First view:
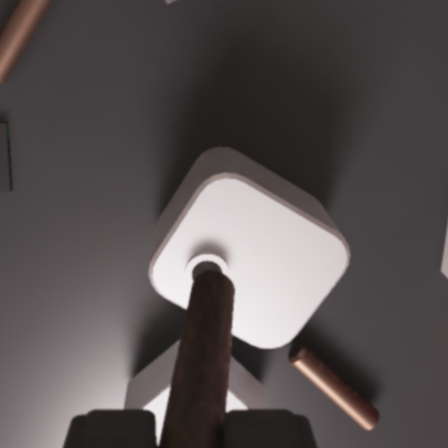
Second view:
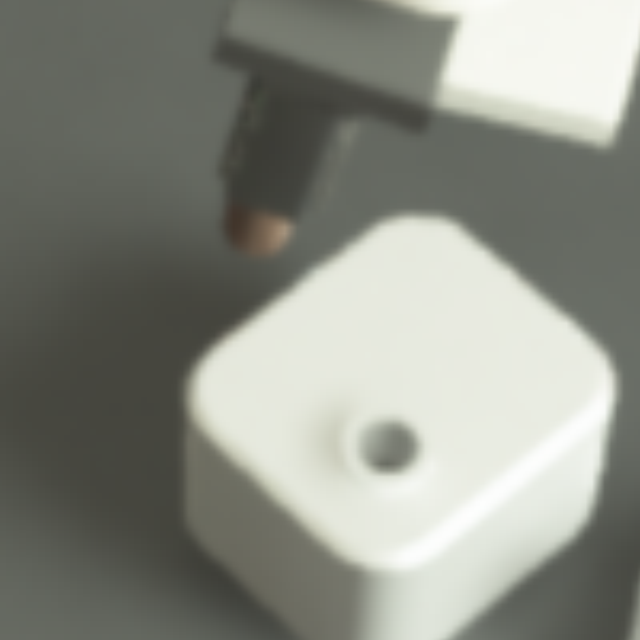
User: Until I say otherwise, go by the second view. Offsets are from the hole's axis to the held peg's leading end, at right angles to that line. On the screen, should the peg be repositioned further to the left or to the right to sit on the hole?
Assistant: It should be repositioned further to the right.
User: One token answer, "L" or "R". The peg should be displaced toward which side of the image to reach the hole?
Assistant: R
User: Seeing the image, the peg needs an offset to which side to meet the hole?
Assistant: The right
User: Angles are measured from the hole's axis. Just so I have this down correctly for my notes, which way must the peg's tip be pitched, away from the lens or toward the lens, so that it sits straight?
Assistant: Toward
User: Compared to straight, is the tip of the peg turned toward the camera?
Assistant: No
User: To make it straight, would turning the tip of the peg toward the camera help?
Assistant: Yes
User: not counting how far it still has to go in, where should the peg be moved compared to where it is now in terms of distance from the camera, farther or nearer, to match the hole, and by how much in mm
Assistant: nearer, 3.6 mm
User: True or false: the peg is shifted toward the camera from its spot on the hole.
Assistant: False
